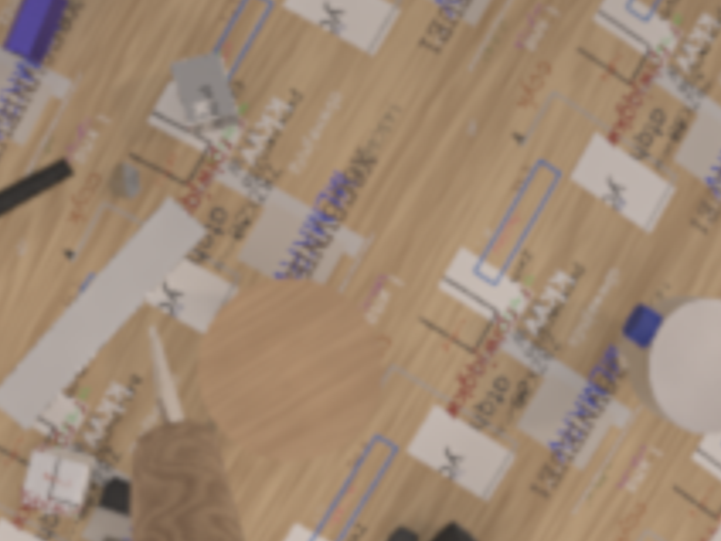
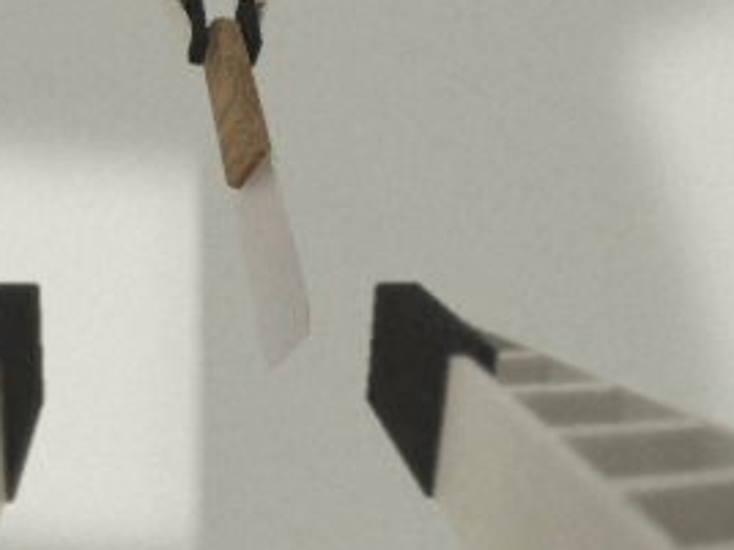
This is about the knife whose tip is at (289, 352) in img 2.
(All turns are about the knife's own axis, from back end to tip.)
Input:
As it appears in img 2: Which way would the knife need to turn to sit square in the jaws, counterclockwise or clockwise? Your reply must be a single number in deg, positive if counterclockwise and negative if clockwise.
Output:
17

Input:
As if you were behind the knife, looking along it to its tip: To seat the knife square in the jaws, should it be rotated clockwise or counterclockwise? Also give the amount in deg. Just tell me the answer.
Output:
Clockwise, 17°

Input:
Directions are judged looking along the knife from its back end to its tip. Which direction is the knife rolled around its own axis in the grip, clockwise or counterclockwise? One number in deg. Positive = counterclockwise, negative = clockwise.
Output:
17

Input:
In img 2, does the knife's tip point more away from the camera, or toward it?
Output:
Toward
